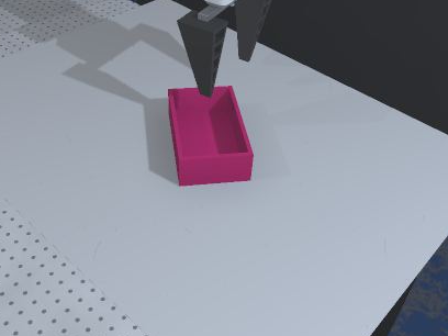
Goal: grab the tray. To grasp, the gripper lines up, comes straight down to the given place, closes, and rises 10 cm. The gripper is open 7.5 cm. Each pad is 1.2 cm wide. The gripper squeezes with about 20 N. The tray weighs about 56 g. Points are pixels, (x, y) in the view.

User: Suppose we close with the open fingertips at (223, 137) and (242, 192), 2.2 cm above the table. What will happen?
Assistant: It's held firmly, and lifts cleanly.
